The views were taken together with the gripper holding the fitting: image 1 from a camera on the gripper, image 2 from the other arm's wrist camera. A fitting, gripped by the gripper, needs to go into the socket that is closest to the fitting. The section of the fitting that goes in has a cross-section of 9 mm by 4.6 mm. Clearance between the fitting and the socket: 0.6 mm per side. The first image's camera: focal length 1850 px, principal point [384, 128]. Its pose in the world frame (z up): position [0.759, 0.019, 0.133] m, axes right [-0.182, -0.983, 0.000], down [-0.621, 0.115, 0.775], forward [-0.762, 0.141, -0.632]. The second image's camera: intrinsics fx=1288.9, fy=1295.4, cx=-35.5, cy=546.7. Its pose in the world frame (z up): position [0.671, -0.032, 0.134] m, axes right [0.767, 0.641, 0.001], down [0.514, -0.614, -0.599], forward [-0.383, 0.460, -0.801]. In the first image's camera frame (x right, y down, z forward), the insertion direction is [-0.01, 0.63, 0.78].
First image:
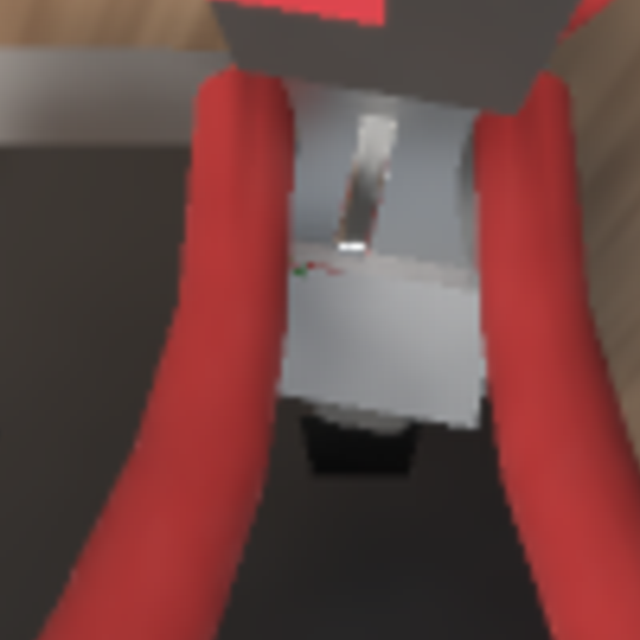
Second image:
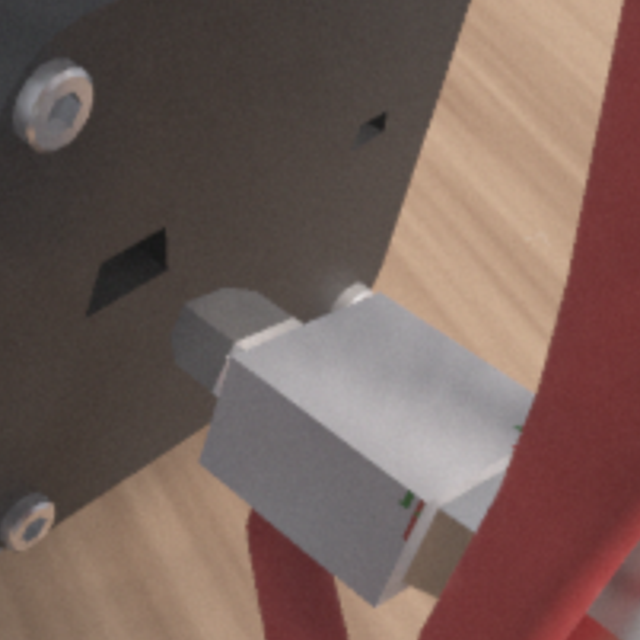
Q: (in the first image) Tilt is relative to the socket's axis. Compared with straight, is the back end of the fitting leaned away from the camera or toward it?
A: Toward the camera
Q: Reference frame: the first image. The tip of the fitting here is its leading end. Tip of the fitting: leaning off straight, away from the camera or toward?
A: Away
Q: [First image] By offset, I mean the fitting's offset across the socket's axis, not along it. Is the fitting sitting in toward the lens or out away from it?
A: in
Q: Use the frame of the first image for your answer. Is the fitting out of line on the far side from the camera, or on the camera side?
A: On the camera side, 1.6 mm.
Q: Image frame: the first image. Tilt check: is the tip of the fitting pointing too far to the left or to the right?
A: left
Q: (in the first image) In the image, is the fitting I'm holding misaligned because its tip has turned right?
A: No
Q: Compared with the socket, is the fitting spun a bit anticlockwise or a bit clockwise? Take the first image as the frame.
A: clockwise
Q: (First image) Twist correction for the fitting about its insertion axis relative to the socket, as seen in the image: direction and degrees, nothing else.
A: counterclockwise 10°
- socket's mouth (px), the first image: [360, 447]
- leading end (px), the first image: [364, 409]
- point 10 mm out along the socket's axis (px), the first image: [360, 383]
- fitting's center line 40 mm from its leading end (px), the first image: [386, 102]
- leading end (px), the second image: [200, 311]
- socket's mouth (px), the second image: [130, 270]
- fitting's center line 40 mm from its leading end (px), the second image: [606, 611]
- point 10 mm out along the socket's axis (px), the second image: [210, 331]
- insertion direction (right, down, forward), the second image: [-0.63, -0.62, 0.47]
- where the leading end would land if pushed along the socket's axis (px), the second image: [129, 257]
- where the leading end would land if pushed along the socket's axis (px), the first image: [364, 464]
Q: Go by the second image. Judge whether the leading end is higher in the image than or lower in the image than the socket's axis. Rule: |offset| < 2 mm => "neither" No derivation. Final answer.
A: neither
